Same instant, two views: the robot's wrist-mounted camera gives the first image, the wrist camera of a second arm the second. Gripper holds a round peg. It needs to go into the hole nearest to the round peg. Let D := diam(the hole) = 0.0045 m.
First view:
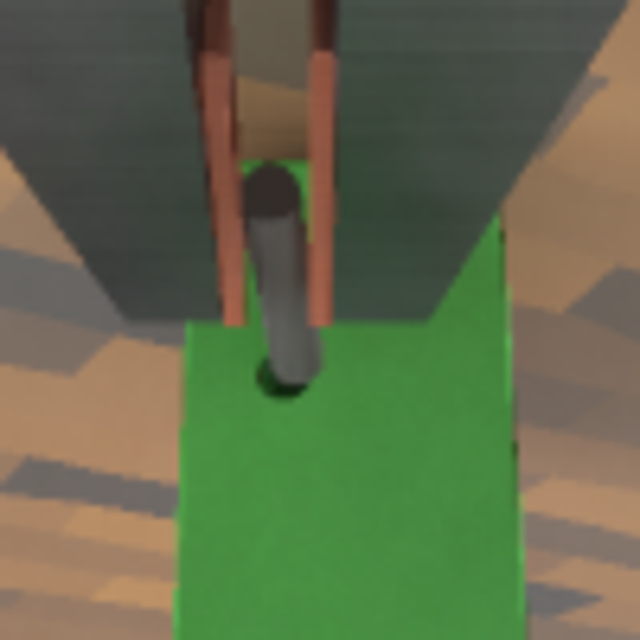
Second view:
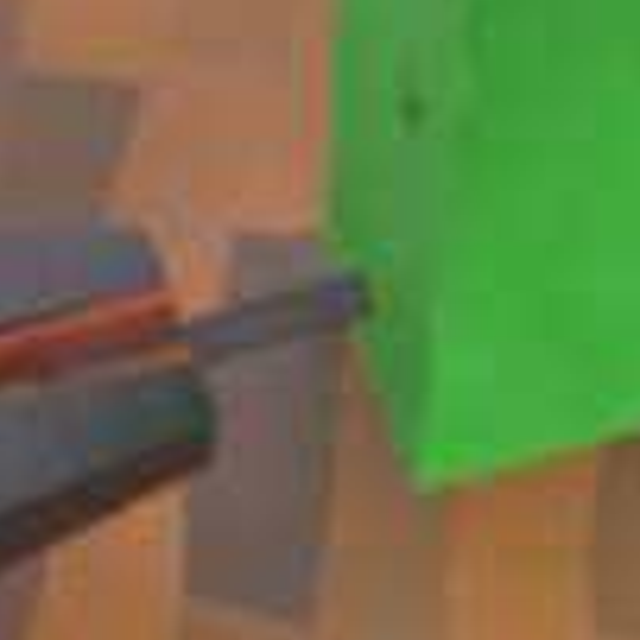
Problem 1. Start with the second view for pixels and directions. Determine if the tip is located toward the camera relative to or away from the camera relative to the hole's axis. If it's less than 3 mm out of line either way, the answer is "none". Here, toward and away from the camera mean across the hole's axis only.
none
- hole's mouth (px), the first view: (284, 375)
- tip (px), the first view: (297, 361)
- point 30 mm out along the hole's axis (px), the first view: (277, 181)
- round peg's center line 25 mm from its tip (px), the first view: (273, 219)
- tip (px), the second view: (363, 292)
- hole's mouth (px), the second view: (396, 295)
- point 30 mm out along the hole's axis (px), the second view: (62, 388)
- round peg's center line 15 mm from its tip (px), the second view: (201, 341)
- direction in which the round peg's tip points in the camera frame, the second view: [0.93, -0.31, 0.20]
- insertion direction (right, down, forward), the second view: [0.95, -0.28, 0.12]
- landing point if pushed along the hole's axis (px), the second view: (392, 284)
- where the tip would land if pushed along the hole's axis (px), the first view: (298, 375)
